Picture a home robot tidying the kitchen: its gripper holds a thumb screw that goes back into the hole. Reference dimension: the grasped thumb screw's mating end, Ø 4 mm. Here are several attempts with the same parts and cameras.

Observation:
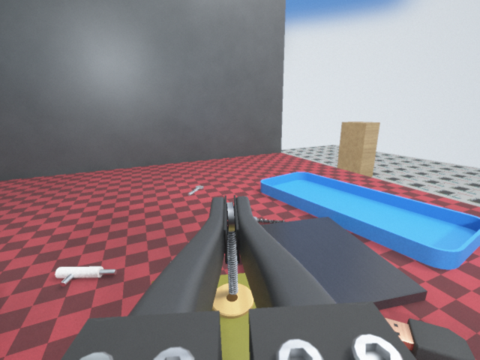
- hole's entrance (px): [232, 297]

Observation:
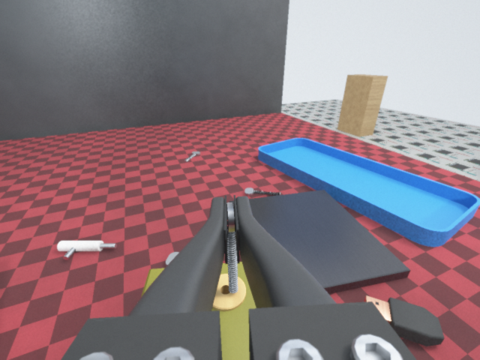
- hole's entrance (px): [225, 289]

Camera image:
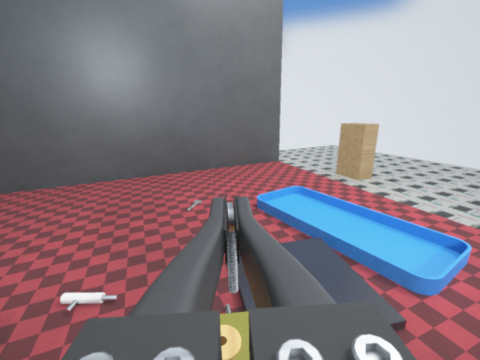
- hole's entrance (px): [222, 340]

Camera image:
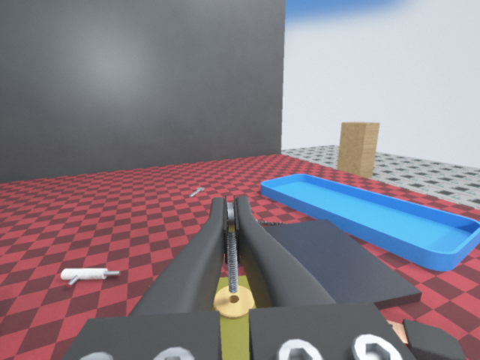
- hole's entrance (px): [233, 299]
